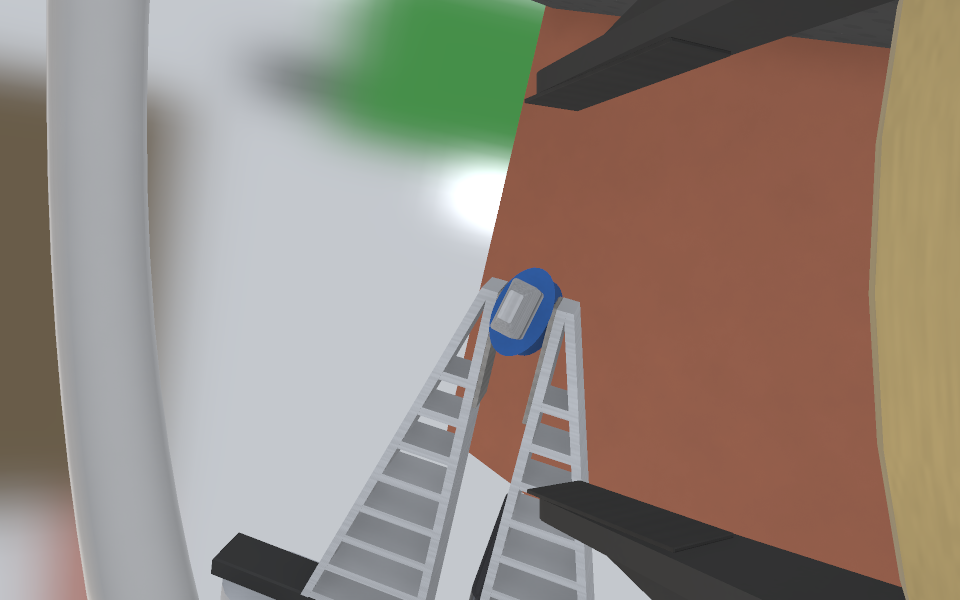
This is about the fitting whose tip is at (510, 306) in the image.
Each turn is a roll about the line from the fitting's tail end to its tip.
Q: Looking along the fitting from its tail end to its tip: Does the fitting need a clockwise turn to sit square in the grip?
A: yes

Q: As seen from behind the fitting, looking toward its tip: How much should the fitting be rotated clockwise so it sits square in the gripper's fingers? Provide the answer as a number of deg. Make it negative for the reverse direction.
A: 10.3

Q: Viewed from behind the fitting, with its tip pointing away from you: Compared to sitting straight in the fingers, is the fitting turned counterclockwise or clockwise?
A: counterclockwise

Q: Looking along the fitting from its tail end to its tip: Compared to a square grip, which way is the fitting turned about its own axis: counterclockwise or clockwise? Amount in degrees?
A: counterclockwise, 10.3°
